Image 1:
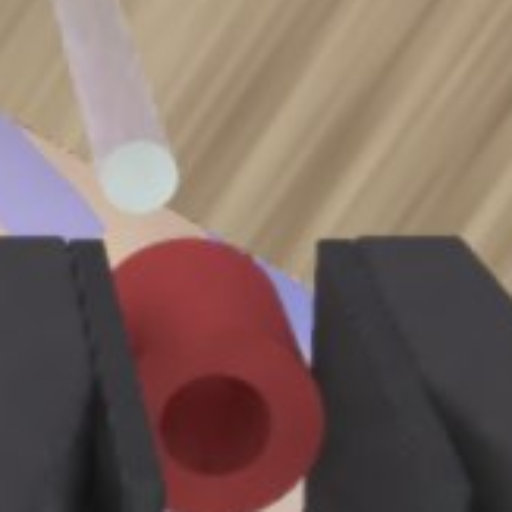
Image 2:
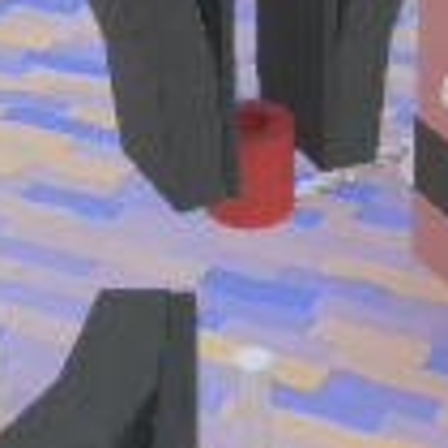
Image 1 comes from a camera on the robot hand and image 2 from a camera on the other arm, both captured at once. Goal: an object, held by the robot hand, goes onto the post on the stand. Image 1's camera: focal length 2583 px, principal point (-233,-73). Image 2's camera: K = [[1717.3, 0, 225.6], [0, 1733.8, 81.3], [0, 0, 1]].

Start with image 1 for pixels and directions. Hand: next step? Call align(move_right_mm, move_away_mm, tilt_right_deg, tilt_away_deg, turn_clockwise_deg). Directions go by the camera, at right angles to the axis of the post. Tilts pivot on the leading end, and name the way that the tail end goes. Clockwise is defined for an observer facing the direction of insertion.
align(0.0, 0.0, 0, 0, 0)
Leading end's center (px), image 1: (185,327)
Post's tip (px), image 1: (139,177)
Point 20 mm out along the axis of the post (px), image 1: (169,276)
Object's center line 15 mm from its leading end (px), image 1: (215,424)
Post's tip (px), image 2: (252,358)
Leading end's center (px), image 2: (249,206)
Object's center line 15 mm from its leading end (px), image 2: (248,122)
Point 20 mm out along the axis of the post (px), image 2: (250,254)
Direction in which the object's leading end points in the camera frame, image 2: [0.02, 0.89, 0.46]
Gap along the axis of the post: 28.8 mm
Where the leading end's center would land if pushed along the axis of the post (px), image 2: (252,358)
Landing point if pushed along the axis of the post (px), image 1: (139,177)
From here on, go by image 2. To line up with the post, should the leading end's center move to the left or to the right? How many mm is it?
0.0 mm
